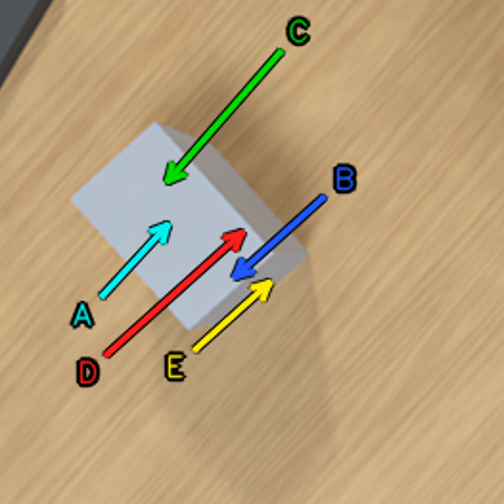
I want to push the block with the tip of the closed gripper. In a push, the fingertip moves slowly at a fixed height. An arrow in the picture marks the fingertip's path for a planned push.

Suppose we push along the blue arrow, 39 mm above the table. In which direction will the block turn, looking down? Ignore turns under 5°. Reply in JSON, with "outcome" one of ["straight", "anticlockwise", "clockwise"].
{"outcome": "clockwise"}
